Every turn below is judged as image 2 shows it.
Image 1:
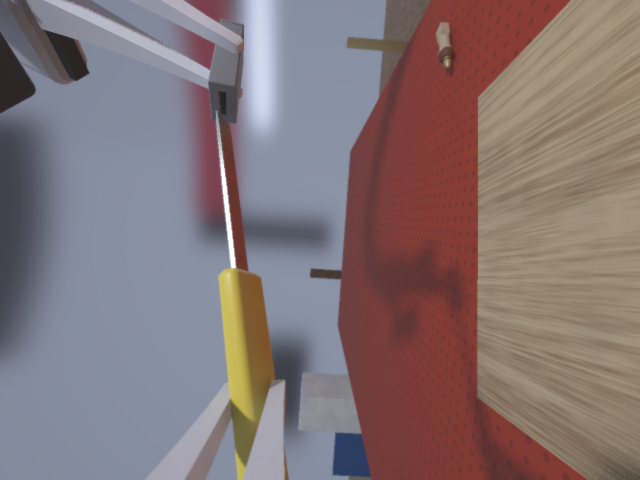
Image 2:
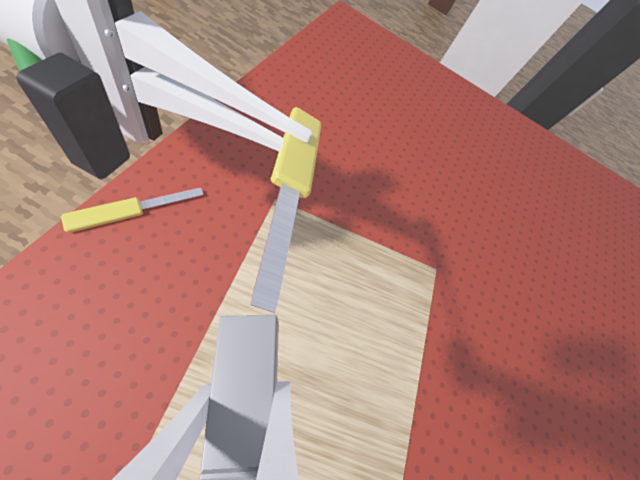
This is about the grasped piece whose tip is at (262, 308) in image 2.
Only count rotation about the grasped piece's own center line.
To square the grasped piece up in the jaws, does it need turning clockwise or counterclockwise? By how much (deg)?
Counterclockwise, 15.1°
